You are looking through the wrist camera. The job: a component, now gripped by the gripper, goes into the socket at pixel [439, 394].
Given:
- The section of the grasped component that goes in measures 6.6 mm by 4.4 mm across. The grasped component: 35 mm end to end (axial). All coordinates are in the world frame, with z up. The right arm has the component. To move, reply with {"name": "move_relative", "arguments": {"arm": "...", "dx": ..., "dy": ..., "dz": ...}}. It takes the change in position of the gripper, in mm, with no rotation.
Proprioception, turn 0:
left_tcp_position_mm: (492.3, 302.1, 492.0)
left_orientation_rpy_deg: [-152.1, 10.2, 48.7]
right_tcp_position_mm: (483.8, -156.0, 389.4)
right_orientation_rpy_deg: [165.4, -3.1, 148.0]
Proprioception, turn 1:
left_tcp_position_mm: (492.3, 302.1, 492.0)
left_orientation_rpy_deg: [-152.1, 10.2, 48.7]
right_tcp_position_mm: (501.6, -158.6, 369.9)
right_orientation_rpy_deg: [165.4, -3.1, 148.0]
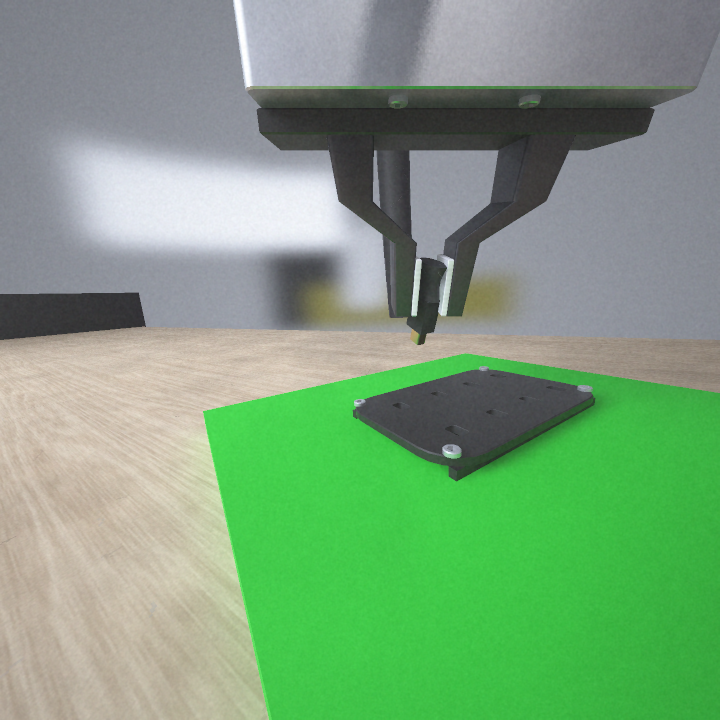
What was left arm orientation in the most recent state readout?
[-152.1, 10.2, 48.7]

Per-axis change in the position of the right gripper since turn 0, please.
(17.8, -2.6, -19.5)

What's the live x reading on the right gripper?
501.6 mm

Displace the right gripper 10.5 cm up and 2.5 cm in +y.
{"name": "move_relative", "arguments": {"arm": "right", "dx": 0.0, "dy": 25.0, "dz": 105.0}}
